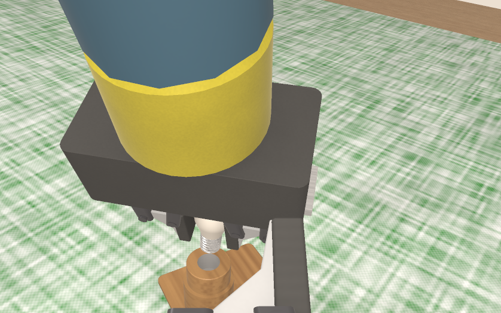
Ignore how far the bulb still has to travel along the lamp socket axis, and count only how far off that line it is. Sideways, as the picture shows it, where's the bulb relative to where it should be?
Too far right
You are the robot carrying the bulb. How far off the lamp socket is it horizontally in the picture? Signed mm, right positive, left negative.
+1 mm
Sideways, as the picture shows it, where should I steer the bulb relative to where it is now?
Further left
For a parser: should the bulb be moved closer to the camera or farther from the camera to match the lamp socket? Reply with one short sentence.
It should be moved closer to the camera.
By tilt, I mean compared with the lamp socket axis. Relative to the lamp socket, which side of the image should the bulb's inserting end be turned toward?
Right
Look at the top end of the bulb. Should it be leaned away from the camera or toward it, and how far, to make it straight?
Away from the camera, 4.7 degrees
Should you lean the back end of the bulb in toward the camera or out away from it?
away
